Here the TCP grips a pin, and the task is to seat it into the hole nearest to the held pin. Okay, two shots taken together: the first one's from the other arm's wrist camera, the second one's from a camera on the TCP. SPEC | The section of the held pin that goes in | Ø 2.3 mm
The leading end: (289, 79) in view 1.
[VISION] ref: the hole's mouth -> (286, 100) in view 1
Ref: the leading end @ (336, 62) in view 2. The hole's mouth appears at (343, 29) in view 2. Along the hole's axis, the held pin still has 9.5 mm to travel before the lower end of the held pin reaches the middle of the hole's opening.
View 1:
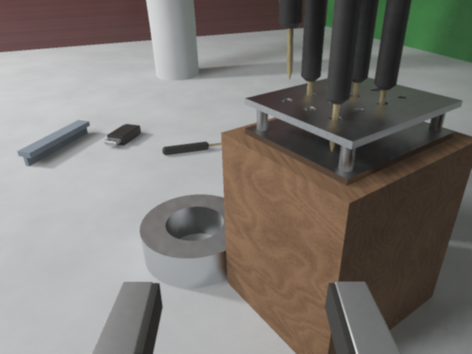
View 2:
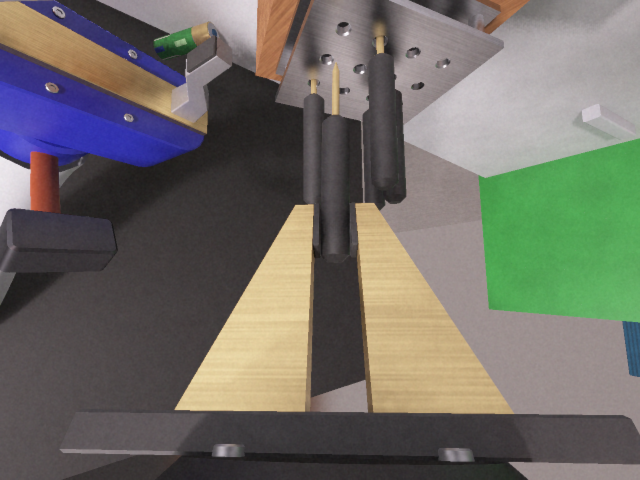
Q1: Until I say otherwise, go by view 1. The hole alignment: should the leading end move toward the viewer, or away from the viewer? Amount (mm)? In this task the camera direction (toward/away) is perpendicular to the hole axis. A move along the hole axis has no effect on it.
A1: Away, 3.1 mm
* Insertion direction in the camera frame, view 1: [0.02, 0.87, 0.49]
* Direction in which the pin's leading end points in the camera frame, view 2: [0.01, -0.99, 0.15]
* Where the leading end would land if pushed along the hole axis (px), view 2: (335, 35)
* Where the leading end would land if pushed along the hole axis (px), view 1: (288, 102)
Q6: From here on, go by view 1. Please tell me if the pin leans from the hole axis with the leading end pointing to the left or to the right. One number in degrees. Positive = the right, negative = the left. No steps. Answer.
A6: 2
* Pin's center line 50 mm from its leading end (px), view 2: (334, 214)
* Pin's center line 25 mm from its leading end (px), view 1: (290, 11)
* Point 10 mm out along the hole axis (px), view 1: (287, 76)
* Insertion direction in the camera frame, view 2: [-0.01, -0.99, 0.12]
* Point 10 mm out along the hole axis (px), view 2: (343, 58)
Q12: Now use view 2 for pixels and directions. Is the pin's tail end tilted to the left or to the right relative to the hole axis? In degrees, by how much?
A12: Left, 1 deg
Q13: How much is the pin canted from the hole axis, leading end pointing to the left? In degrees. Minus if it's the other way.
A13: -1
